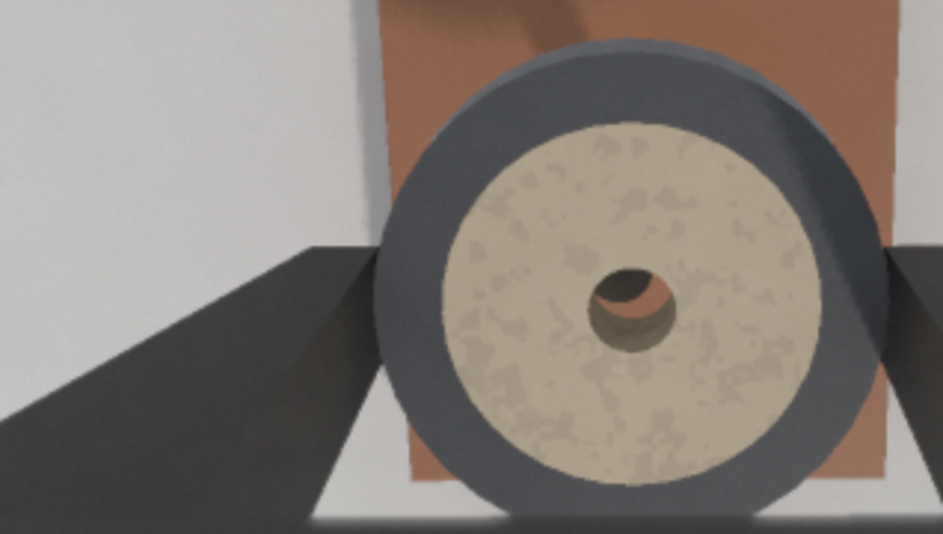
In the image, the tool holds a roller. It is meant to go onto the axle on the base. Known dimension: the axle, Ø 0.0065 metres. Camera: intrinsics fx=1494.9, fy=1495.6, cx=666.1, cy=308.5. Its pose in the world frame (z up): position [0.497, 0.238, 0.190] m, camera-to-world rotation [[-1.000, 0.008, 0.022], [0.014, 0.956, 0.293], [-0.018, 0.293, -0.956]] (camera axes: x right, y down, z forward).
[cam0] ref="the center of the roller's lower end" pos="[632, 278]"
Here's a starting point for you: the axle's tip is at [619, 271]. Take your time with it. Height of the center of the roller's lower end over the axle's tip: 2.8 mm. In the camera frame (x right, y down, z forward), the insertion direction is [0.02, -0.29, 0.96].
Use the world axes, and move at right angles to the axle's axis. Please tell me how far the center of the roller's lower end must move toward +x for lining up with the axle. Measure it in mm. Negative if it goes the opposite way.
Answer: 1.4
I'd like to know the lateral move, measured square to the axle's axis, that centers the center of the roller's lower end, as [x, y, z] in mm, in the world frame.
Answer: [1.4, 0.0, 0.0]
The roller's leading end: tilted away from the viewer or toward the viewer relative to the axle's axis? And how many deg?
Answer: 0 deg
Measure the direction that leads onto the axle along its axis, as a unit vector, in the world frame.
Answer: [0.00, 0.00, -1.00]
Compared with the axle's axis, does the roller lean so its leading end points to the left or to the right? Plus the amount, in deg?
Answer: 2 deg left
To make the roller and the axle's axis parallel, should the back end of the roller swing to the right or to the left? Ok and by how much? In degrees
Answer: 2 deg left
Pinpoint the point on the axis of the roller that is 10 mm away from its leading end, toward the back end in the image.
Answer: [632, 310]
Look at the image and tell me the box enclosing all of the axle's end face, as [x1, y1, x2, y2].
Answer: [585, 239, 652, 302]
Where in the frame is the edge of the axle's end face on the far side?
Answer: [614, 302]
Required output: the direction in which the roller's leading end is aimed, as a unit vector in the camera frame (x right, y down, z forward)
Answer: [-0.02, -0.30, 0.95]
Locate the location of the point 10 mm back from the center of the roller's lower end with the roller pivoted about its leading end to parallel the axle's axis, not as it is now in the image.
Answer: [628, 309]
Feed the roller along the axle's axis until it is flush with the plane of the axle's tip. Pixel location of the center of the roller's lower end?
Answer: [633, 270]
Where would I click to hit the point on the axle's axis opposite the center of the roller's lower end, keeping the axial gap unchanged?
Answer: [617, 279]
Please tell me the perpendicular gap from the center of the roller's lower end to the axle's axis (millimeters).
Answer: 1.4
